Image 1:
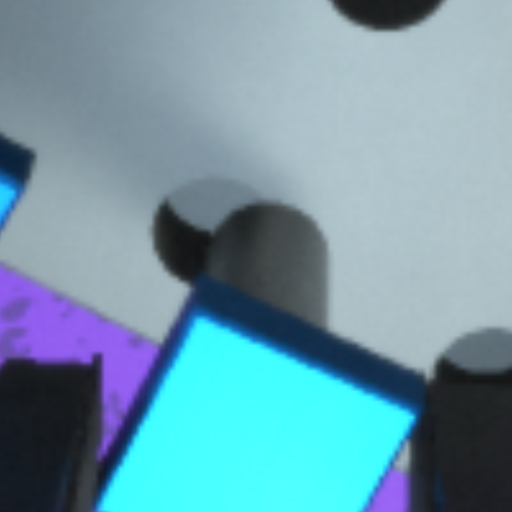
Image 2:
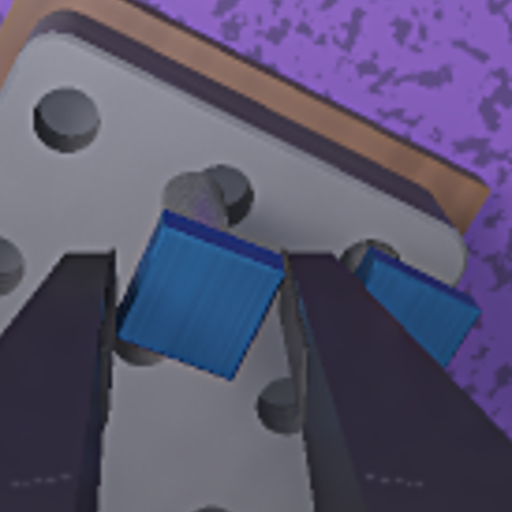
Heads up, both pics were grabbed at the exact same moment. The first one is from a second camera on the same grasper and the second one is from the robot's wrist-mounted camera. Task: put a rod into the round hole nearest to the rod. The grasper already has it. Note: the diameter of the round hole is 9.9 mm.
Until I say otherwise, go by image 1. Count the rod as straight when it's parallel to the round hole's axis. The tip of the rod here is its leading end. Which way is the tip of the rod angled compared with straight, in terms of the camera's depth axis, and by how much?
Away from the camera, 4.6°
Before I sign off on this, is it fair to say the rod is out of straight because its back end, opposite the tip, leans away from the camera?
No
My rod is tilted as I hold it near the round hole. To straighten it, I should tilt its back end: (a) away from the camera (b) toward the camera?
a
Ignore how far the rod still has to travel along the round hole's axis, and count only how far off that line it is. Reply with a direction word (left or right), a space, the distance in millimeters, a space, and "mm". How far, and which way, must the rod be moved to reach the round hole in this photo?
left 4.2 mm
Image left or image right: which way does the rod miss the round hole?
Image right
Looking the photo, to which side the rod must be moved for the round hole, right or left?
Left
